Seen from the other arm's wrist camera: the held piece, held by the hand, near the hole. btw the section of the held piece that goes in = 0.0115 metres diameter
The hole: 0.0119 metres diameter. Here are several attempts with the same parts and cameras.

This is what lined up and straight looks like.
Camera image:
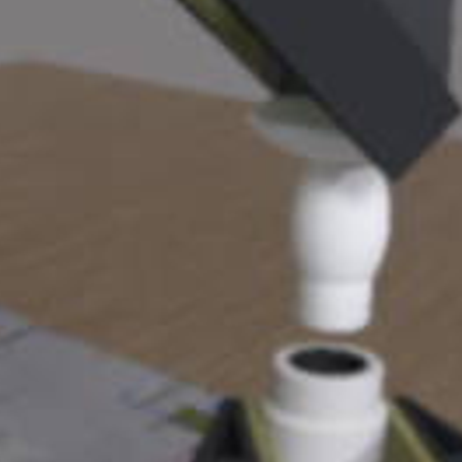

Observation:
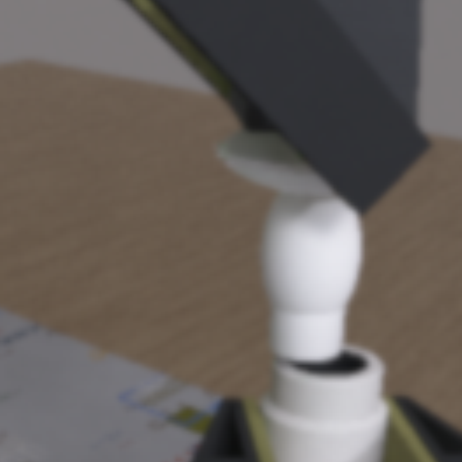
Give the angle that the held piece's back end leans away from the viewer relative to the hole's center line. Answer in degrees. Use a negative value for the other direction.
-1
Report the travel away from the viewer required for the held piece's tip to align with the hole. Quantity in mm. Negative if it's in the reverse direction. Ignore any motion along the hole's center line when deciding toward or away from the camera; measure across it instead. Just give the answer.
+1.0
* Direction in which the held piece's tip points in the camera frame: [-0.02, 1.00, 0.08]

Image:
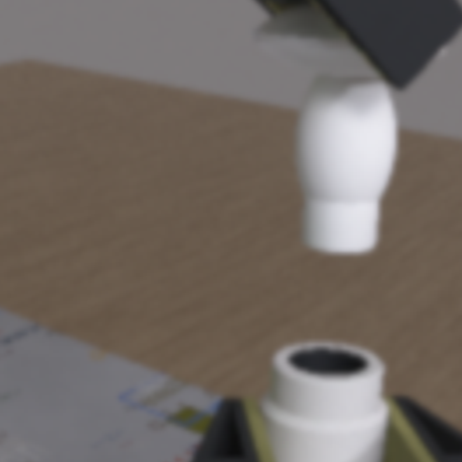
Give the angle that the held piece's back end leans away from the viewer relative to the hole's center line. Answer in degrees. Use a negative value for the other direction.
0
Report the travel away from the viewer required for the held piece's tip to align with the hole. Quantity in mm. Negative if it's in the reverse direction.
-0.1
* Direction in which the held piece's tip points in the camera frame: [-0.04, 1.00, 0.07]

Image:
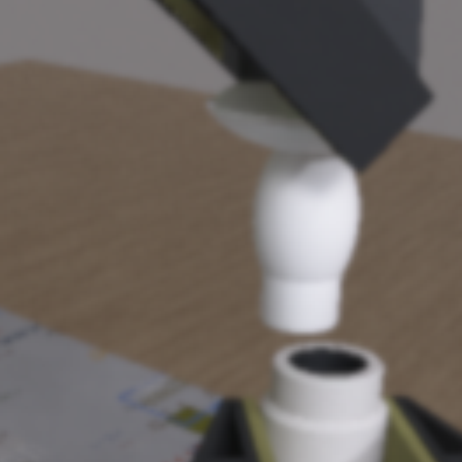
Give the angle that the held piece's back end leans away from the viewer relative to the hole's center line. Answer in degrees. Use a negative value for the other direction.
0
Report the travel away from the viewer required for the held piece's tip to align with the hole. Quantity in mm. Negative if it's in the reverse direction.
+9.1
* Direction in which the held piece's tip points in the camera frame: [-0.03, 1.00, 0.07]

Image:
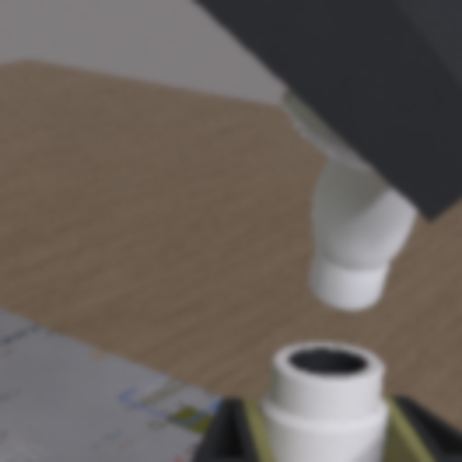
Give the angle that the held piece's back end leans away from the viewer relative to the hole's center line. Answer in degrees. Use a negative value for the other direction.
-21
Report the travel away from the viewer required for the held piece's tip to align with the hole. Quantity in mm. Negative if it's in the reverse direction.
-0.4
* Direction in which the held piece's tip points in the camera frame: [-0.09, 0.90, 0.43]

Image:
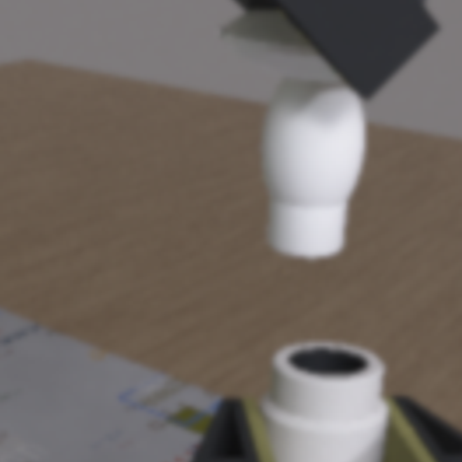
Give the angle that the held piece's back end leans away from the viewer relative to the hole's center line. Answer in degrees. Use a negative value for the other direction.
-3
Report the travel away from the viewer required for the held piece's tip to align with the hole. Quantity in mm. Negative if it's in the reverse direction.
+2.1
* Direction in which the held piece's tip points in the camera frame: [-0.04, 0.99, 0.13]
